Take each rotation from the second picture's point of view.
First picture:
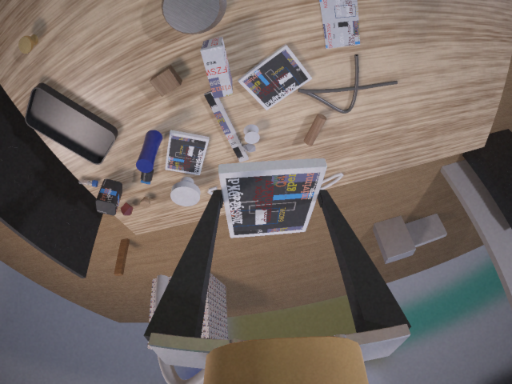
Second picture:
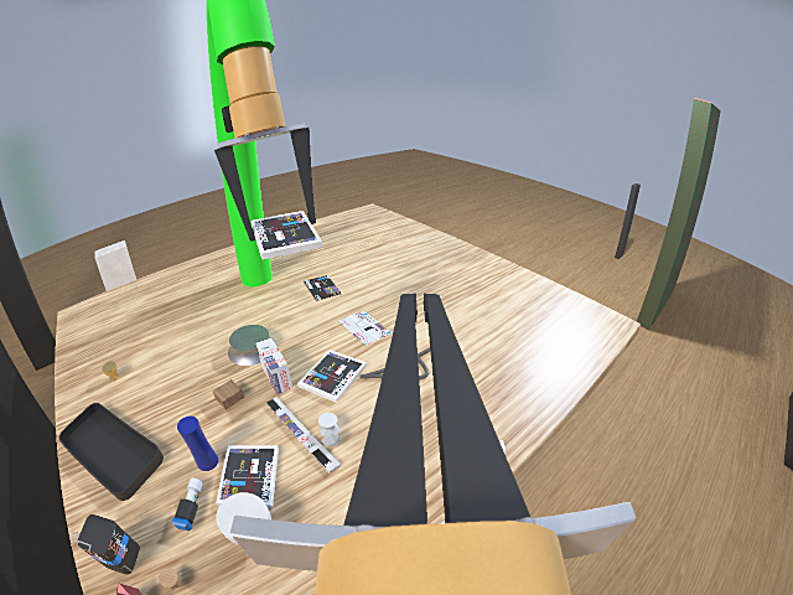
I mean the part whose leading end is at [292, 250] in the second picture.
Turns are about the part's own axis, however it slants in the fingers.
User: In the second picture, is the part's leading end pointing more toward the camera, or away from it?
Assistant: Toward
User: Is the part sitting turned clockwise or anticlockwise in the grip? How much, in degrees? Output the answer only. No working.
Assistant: Clockwise, 5°
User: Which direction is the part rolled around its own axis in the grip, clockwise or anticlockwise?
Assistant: Clockwise
